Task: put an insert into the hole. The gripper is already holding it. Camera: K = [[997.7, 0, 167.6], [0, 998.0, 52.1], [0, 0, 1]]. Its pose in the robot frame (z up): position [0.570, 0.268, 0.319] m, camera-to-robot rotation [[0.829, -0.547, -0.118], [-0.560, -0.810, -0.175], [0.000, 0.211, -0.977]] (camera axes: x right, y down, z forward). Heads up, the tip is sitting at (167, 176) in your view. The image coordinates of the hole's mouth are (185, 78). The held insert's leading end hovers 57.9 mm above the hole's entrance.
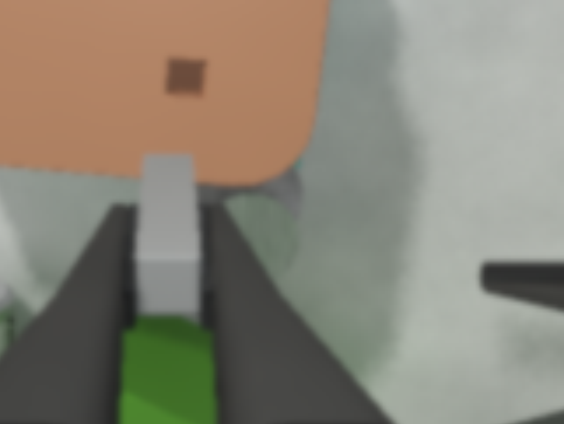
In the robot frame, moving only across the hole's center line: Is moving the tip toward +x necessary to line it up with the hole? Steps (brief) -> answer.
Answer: Move to the right ≈ 3.6 mm, along [0.83, -0.56, 0.00]
Move toward the bottom of the picture ≈ -0.6 mm, along [-0.56, -0.83, 0.00]
x: 3.6 × 0.83 + -0.6 × -0.56 = 3.3 mm
Answer: yes
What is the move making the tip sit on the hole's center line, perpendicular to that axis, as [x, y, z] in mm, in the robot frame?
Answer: [3.3, -1.5, 0.0]
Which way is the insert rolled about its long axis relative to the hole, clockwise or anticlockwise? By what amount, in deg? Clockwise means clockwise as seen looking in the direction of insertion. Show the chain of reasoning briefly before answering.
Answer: Across its tip, its midline runs from (143, 176) to (192, 176)
Matched to the hole, that would run from (143, 174) to (192, 178)
So it's rolled about 5° anticlockwise
Answer: 5 deg anticlockwise
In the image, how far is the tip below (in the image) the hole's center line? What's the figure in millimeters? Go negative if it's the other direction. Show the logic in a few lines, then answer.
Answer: Tip at (167, 176), hole at (185, 78)
Gap along the axis ≈ 57.9 mm
Pushed straight in, it lands at (168, 81)
Its miss has a component of 3.0 px toward the bottom of the picture
Scale that way ≈ 4.8 px/mm
Offset = 3.0 / 4.8 = 0.6 mm
Answer: +0.6
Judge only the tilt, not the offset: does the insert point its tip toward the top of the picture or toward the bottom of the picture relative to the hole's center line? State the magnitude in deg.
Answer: 0 deg
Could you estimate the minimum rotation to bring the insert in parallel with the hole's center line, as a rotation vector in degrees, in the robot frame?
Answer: [0, 0, 0]
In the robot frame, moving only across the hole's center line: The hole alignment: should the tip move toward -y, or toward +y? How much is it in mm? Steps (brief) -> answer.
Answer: Move to the right ≈ 3.6 mm, along [0.83, -0.56, 0.00]
Move toward the bottom of the picture ≈ -0.6 mm, along [-0.56, -0.83, 0.00]
y: 3.6 × -0.56 + -0.6 × -0.83 = -1.5 mm
Answer: 1.5 mm -y
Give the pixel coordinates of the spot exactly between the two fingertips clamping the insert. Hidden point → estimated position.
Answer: (168, 221)
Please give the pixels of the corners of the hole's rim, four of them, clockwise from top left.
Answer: (168, 58), (206, 61), (202, 98), (165, 95)
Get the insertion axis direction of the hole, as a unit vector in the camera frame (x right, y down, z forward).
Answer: [0.00, -0.21, 0.98]
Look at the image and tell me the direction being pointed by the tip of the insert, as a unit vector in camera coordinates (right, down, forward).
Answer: [0.00, -0.21, 0.98]
